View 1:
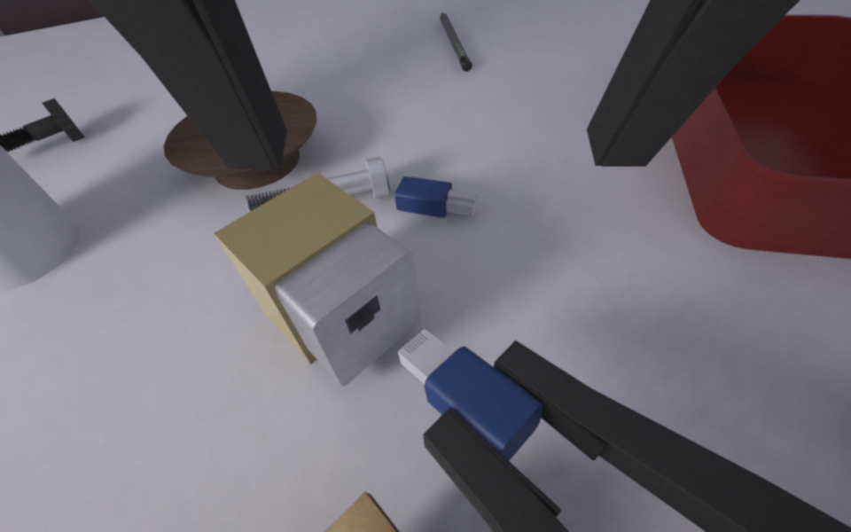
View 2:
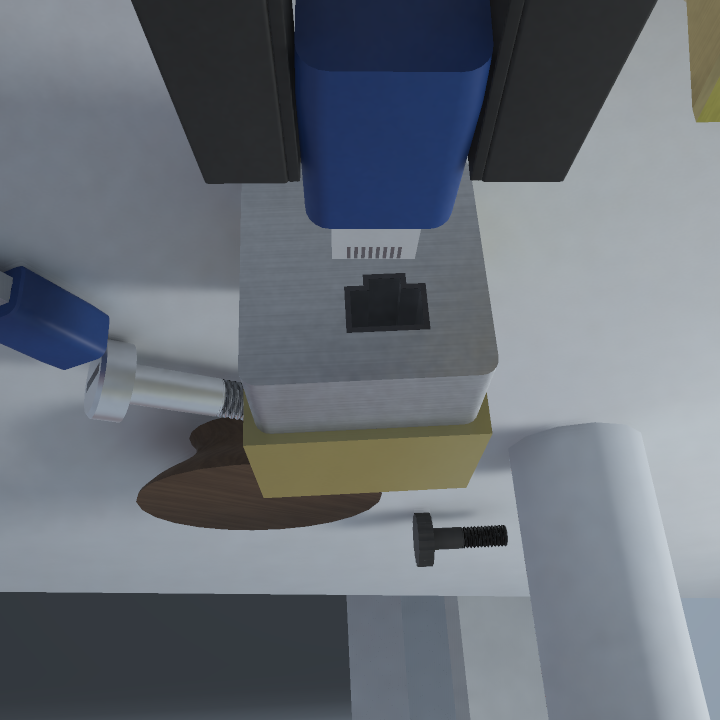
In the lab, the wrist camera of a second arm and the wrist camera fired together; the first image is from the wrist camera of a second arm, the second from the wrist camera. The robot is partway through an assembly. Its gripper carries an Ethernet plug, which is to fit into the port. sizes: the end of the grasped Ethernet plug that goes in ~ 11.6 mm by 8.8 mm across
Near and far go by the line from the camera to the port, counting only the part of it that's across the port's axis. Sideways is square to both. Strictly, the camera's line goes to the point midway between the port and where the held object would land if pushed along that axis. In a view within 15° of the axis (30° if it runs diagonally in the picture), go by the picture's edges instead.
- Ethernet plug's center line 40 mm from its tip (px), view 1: (513, 429)
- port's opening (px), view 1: (363, 314)
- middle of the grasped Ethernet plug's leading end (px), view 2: (372, 238)
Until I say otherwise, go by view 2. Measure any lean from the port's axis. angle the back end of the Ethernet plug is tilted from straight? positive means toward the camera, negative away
+7°
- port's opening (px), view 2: (386, 307)
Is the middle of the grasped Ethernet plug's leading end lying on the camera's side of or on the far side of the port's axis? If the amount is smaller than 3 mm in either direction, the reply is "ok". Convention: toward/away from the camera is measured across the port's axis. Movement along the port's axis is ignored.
ok
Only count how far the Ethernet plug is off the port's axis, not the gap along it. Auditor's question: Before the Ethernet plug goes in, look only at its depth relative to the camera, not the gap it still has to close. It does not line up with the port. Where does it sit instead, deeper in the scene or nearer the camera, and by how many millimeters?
Nearer the camera, 1.3 mm
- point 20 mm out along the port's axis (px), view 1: (403, 350)
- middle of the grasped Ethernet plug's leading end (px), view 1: (412, 345)
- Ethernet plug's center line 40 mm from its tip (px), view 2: (391, 31)
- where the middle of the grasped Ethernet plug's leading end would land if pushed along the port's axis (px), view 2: (369, 313)
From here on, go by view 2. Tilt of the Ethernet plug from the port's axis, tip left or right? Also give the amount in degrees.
left, 1°
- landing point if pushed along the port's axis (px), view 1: (369, 307)
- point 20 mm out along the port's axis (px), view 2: (392, 238)
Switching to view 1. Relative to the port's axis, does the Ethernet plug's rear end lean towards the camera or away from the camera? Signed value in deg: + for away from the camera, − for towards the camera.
-7
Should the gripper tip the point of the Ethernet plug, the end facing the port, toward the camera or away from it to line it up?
Toward the camera
